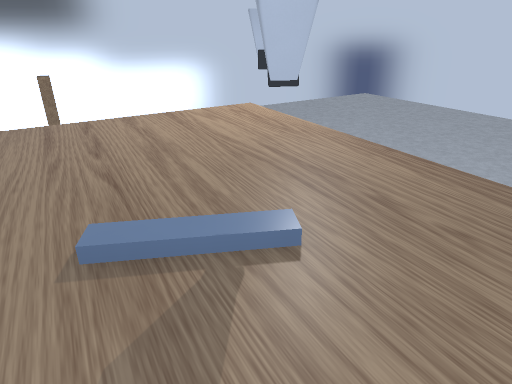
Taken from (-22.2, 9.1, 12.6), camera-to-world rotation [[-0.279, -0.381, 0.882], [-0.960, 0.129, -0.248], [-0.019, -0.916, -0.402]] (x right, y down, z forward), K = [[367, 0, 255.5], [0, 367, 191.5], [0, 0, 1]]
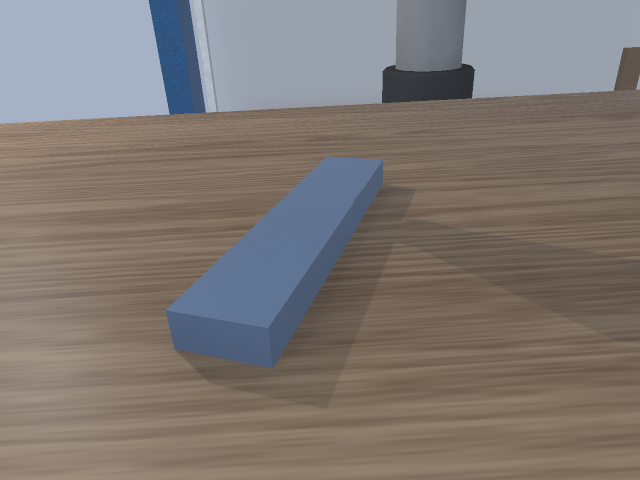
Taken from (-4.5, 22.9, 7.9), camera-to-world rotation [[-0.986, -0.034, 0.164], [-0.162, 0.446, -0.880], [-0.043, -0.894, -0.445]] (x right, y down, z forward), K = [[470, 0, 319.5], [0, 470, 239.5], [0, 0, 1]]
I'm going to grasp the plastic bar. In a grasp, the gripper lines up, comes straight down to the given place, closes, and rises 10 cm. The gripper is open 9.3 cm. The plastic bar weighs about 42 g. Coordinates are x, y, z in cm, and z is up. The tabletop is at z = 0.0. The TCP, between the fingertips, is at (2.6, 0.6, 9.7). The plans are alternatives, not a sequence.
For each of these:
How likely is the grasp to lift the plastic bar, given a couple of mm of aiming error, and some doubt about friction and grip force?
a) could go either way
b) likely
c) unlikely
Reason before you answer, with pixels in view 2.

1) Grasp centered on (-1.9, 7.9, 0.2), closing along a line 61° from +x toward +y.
Open fingertips: (226, 302) and (391, 202)
Their height above the table: 0.2 cm
Way in: a finger hits the plastic bar at (223, 292).
Answer: c

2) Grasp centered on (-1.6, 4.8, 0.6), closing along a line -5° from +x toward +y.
Open fingertips: (227, 194) and (444, 206)
Their height above the table: 0.6 cm
Way in: clear.
The fingers overlap it by 0.6 cm from their tips.
Width at the pads: 2.8 cm
Once gripped, the pads press on it head-on.
Weight: about 42 g
Center of mass: (308, 226), 2.7 cm horizontally from the middle of where it's gripped
The pads can hold that.
Answer: b

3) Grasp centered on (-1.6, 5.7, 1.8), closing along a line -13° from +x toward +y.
Open fingertips: (222, 171) and (444, 192)
Their height above the table: 1.8 cm
Way in: clear.
Between the pads: nothing. They close 0.5 cm short of it.
Answer: c
